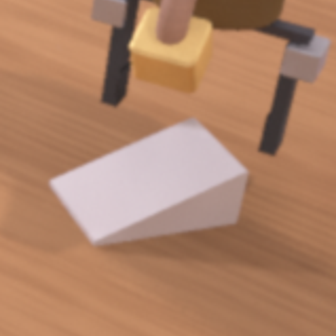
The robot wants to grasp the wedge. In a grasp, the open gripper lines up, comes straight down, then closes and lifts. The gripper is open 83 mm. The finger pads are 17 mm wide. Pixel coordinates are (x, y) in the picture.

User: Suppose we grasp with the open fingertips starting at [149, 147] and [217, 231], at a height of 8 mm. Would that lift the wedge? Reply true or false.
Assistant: true
